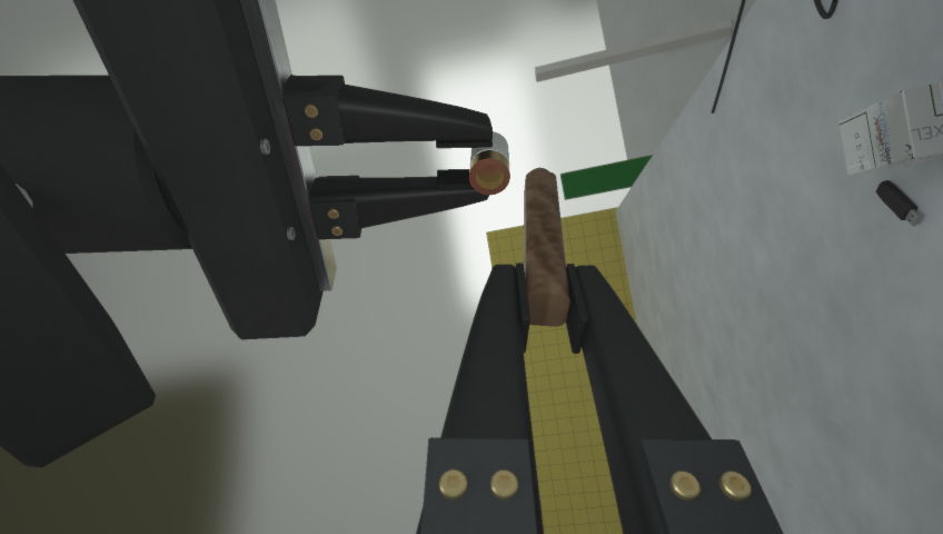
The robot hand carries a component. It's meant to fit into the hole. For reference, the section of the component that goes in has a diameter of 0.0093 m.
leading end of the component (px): (539, 178)
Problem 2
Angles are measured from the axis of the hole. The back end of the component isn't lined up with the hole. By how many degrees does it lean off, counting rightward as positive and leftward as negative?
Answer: -3°
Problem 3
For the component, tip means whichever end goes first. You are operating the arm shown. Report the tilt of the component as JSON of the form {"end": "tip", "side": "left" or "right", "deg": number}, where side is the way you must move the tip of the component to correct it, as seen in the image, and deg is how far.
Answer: {"end": "tip", "side": "left", "deg": 3}
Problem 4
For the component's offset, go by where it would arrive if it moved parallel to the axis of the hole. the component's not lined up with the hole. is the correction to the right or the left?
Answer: to the left
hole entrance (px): (489, 177)
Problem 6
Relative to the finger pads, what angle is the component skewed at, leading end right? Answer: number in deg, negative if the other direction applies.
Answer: 5
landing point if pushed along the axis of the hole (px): (539, 175)
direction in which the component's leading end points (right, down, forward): [0.08, -0.65, 0.75]
